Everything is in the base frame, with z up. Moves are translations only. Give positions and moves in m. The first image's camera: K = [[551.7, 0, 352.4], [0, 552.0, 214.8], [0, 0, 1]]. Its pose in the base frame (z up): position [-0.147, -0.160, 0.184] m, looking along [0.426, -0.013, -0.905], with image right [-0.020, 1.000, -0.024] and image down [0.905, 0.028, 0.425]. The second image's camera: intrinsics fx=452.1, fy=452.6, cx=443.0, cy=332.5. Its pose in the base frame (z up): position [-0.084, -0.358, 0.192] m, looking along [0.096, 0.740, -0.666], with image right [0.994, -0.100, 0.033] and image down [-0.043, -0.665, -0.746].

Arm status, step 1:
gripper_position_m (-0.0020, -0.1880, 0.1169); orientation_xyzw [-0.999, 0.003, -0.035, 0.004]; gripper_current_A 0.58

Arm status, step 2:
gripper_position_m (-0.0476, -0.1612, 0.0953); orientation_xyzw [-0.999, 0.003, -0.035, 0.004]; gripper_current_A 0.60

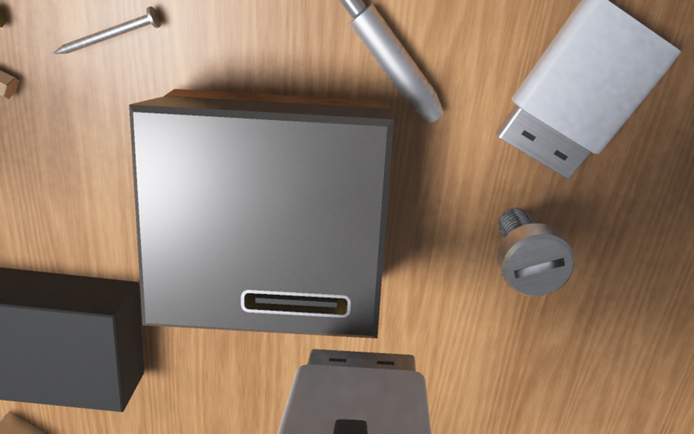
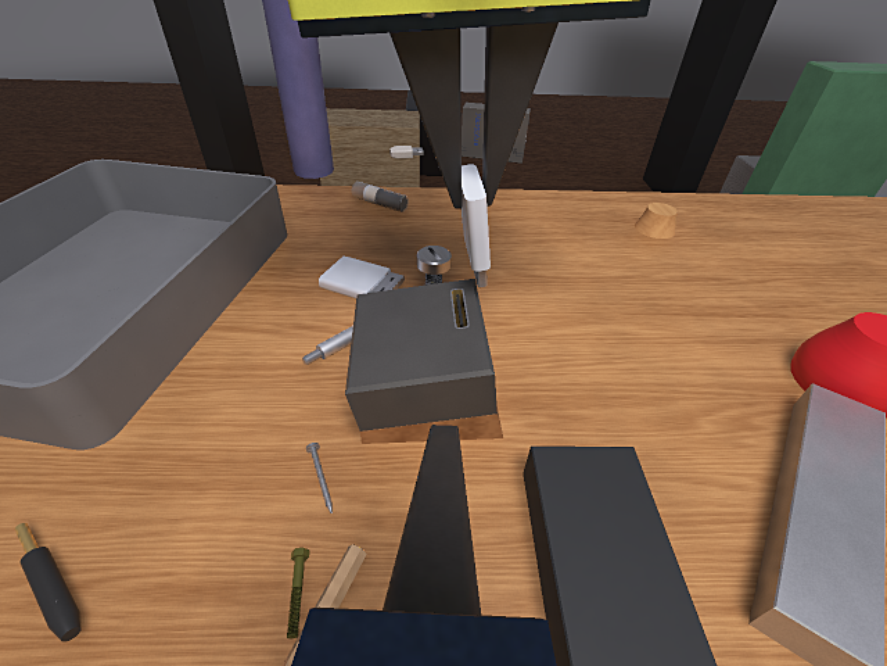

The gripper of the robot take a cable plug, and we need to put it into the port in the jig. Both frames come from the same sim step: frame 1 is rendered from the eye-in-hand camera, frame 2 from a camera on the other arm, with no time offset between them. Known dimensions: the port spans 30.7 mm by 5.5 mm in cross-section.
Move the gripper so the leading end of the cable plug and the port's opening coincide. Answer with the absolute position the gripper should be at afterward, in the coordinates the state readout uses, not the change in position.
(-0.0598, -0.1813, 0.0861)
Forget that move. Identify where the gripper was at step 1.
(-0.0020, -0.1880, 0.1169)
